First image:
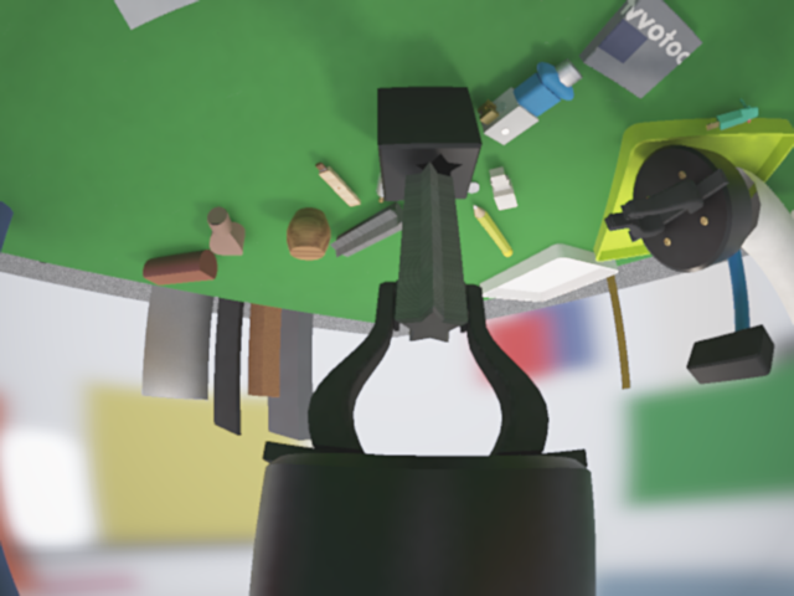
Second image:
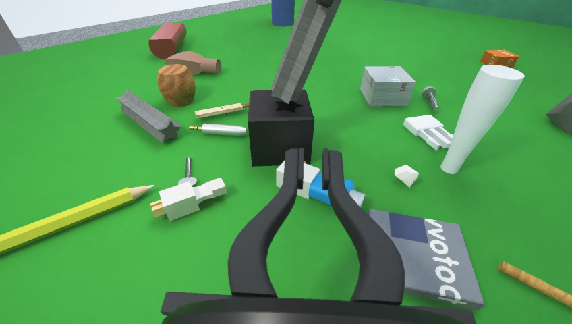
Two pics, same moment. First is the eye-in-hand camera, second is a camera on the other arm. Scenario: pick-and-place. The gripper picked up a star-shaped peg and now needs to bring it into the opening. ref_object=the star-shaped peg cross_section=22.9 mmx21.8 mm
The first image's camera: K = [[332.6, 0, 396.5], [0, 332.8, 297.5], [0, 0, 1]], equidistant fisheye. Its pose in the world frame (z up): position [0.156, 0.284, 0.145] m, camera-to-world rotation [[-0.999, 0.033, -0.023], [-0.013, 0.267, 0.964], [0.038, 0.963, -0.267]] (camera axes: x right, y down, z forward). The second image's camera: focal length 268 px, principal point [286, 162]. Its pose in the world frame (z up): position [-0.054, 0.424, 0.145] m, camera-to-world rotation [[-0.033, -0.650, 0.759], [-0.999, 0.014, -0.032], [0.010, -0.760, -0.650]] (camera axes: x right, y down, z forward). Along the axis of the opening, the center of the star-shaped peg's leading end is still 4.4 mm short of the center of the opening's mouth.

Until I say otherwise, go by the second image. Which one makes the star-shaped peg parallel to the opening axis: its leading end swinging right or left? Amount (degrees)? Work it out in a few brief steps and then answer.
Leading end at [282, 97]
50 mm back along its center line: [309, 30]
If it were straight, that would be at [282, 26]
The difference has a component of 27.5 px right
At about 1.51 px/mm, that's 27.5 / 1.51 = 18.2 mm
Its rear end leans asin(18.2 / 50) = 21° that way, so its leading end points left
=> Right, 21 degrees
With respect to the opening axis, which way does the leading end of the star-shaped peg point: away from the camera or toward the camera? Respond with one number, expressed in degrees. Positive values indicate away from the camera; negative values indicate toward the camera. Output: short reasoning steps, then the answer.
If it were straight, the star-shaped peg would be seen about 63° from end-on
It's seen about 71° from end-on
Its rear end leans 71 - 63 = 8° away from the camera, so its leading end points toward the camera
=> -8
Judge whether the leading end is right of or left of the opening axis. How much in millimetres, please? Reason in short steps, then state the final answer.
Leading end at [282, 97], opening at [288, 105]
Gap along the axis ≈ 4.4 mm
Pushed straight in, it lands at [282, 102]
Its miss has a component of 6.1 px left
Scale that way ≈ 1.29 px/mm
Offset = 6.1 / 1.29 = 4.7 mm
=> Left, 4.7 mm
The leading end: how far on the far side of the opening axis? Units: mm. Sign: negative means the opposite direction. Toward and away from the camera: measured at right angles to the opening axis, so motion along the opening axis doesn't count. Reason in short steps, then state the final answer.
The second image: leading end at [282, 97], opening at [288, 105]
The first image: leading end at [428, 181], opening at [438, 169]
Let g be the gap along the axis, d the offset away from the second image's camera, and s the offset to the right in the second image
s ≈ -4.7 mm
In the second image it looks 6.1 mm out along the axis: 0.88 g + 0.48 d + 0.01 s = 6.1
In the first image it looks -5.7 mm across the axis (right is positive): -0.97 d + 0.23 s = -5.7
Solving: g = 4.4 mm, d = 4.8 mm
=> 4.8
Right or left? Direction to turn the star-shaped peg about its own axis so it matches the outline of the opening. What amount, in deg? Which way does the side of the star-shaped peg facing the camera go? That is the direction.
0 degrees
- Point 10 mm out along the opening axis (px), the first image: [440, 185]
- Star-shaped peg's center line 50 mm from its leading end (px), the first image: [430, 251]
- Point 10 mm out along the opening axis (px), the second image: [288, 93]
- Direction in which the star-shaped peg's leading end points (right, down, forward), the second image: [-0.37, 0.77, 0.52]
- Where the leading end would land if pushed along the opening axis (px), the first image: [428, 174]
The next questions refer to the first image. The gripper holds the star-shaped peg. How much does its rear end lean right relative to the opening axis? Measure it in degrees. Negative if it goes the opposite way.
-2
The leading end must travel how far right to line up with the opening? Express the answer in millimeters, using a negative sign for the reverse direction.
5.6
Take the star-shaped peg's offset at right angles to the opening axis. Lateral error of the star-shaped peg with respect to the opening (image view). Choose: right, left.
Left
